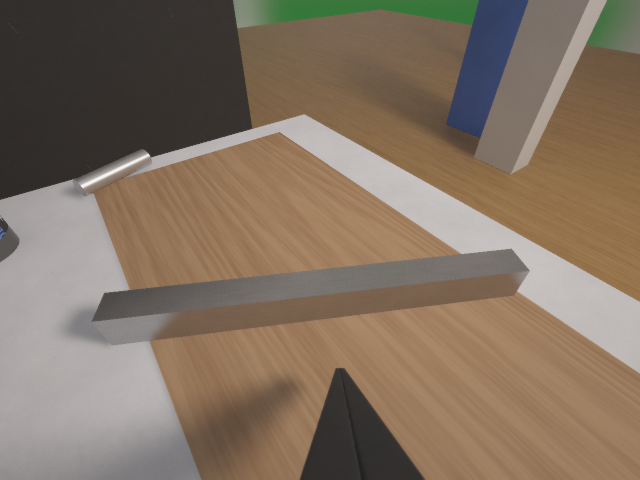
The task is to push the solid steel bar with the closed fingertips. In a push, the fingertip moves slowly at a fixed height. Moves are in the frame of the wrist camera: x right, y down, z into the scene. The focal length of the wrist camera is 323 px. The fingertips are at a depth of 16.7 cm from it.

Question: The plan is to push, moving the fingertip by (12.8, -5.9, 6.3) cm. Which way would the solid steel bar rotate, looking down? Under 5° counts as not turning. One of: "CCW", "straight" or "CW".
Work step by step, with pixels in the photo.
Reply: The push goes from (339, 374) to (513, 255).
In the photo, it goes mostly right.
The center of mass is at (323, 294). Projected to the push's height, it's at (323, 287).
The push's line passes below the center of mass.
Pushing right, below the center of mass, turns it counterclockwise.
Answer: CCW
